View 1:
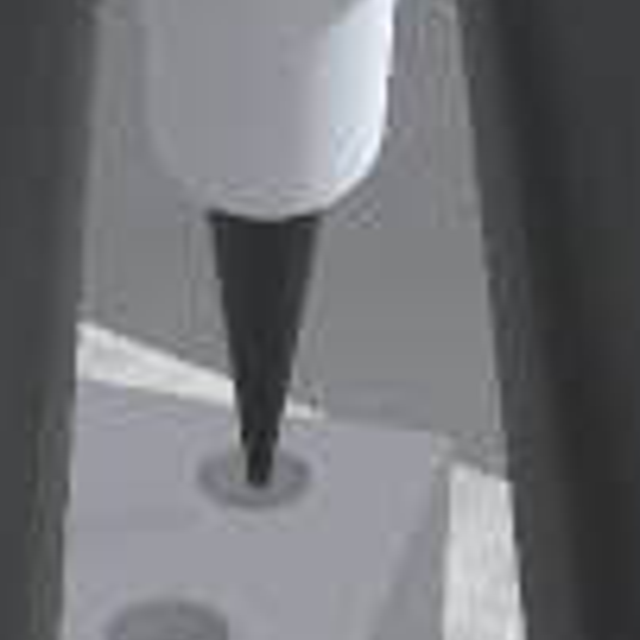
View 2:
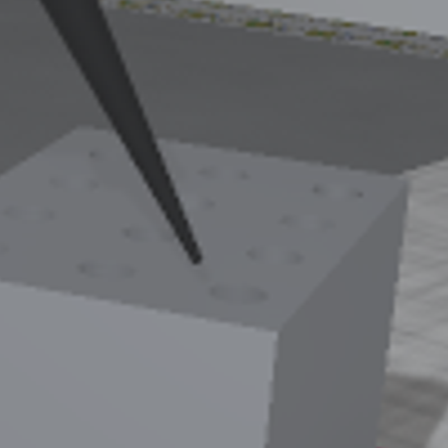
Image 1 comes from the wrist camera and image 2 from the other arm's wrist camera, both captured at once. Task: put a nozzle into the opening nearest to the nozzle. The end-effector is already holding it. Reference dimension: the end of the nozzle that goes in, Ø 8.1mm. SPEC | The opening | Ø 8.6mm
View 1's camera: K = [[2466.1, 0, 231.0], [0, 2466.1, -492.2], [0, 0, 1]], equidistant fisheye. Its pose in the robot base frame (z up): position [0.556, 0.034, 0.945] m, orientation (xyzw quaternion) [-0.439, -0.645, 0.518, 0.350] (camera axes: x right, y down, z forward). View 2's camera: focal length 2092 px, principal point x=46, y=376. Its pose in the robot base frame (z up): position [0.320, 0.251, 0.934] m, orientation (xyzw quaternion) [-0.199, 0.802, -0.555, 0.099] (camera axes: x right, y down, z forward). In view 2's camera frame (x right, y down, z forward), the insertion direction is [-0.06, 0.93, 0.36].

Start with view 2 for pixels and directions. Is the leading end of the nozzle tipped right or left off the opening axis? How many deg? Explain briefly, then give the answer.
Leading end at x=198, y=261
30 mm back along its center line: x=107, y=76
If it were straight, that would be at x=217, y=56
The difference has a component of 107.6 px left
At about 7.19 px/mm, that's 107.6 / 7.19 = 15.0 mm
Its tail end leans asin(15.0 / 30) = 30° that way, so its leading end points right
=> right, 30°
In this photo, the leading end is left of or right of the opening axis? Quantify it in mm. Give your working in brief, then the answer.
Leading end at x=198, y=261, opening at x=238, y=293
Gap along the axis ≈ 4.4 mm
Pushed straight in, it lands at x=195, y=290
Its miss has a component of 42.6 px left
Scale that way ≈ 6.93 px/mm
Offset = 42.6 / 6.93 = 6.1 mm
=> left, 6.1 mm
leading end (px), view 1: x=258, y=477
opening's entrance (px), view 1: x=253, y=477
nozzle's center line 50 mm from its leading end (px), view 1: x=267, y=95
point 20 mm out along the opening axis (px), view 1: x=253, y=250
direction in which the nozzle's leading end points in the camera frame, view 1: [0.00, 0.74, 0.68]
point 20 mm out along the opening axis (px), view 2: x=251, y=159
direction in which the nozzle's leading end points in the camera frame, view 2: [0.44, 0.84, 0.30]
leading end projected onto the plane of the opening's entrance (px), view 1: x=258, y=525
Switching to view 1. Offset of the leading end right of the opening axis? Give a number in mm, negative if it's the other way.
0.4
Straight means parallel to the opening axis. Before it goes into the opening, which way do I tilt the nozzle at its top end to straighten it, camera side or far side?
Far side
